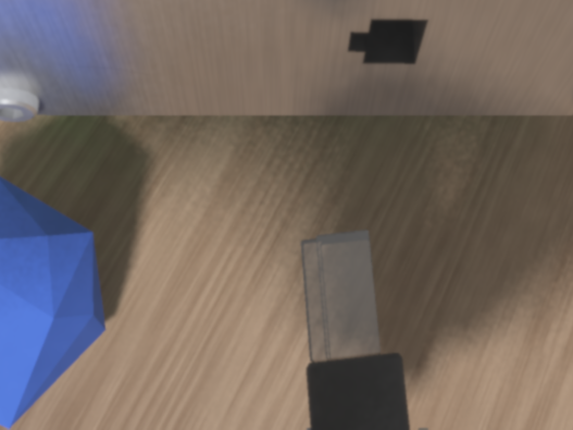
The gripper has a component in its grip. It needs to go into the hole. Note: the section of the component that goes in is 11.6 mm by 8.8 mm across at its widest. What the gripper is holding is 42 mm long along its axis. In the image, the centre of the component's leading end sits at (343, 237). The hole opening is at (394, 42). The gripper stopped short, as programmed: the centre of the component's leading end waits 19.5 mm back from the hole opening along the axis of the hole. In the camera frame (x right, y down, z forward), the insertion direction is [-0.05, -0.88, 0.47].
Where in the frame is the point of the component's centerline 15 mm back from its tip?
(354, 357)

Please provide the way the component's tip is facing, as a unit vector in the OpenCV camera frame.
[-0.11, -0.94, 0.31]

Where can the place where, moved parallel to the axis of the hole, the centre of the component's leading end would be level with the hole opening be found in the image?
(340, 101)

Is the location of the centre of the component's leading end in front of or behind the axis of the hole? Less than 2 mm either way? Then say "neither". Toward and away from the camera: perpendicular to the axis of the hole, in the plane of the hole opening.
behind

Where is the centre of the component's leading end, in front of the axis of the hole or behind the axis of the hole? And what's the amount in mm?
17.3 mm behind

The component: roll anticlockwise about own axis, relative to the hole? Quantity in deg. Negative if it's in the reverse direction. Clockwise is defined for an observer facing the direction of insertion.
6

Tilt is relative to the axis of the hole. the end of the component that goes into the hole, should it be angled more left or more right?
right

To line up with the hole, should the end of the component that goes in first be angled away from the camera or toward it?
away

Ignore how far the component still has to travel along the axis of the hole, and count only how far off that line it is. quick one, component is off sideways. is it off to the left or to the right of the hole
to the left

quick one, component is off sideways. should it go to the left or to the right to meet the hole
to the right

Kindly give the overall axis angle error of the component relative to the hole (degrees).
10
